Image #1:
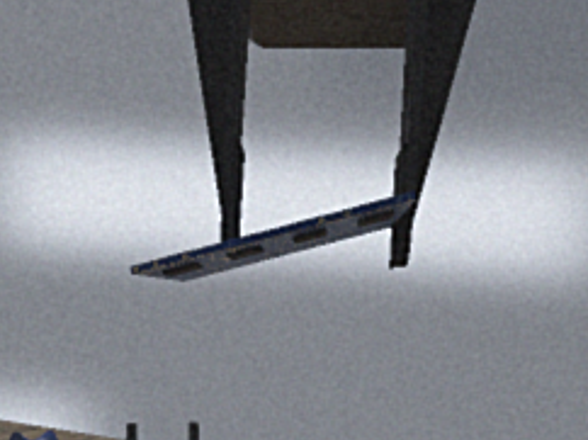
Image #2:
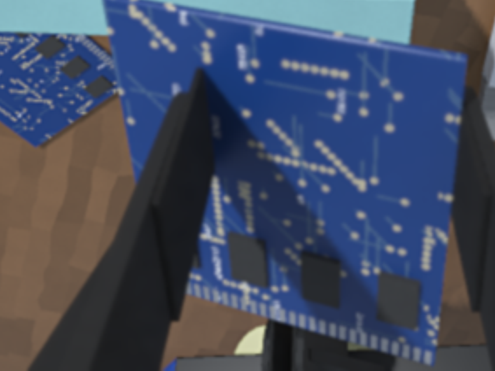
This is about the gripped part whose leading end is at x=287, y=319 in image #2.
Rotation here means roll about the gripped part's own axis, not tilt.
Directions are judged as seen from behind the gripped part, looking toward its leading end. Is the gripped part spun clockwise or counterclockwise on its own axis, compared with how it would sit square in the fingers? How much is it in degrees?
Clockwise, 18 degrees
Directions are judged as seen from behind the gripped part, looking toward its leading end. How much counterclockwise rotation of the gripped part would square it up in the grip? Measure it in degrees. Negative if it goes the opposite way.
18
